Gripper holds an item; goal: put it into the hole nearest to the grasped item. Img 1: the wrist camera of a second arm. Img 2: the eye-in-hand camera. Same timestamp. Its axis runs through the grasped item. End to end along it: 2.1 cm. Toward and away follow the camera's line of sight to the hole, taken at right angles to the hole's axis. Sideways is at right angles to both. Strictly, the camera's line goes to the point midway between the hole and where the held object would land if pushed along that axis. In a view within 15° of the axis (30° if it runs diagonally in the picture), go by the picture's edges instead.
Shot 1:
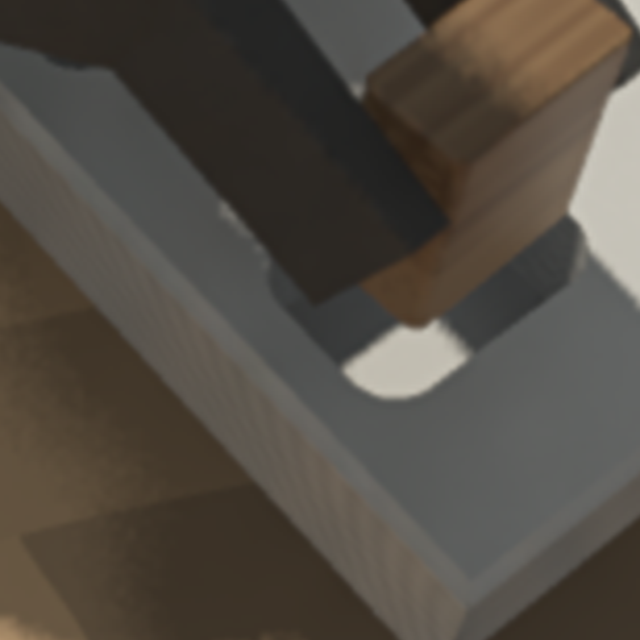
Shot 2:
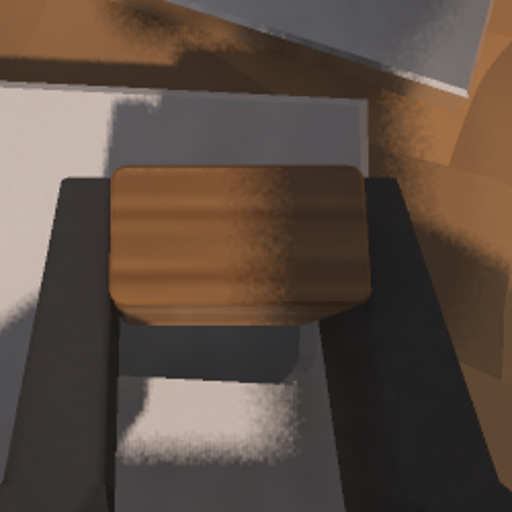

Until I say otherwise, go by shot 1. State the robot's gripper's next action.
Roll the item 3° clockwise, as seen from its rear end. Then push it straight in.
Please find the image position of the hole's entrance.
(429,260)
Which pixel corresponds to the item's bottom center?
(448,230)
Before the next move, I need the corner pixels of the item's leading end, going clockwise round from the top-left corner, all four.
(320,253), (480,129), (574,208), (415,338)
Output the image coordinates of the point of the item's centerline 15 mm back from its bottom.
(484,109)
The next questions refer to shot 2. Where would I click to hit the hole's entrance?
(199,296)
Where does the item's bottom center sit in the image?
(215,272)
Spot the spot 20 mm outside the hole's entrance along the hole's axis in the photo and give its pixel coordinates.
(213,265)
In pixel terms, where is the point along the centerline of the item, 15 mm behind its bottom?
(230,247)
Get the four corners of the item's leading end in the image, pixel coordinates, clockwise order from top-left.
(121,221), (308,221), (313,325), (120,325)
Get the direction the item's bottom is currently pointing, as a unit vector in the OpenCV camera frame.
[0.00, 0.25, 0.97]
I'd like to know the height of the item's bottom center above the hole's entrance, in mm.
7.0
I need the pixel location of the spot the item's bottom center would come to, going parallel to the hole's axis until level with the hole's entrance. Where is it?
(210,283)
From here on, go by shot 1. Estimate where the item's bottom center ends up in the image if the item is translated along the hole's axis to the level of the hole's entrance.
(432,280)
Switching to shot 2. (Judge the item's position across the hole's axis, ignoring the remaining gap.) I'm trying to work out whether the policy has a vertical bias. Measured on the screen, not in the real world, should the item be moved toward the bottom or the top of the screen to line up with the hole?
Bottom
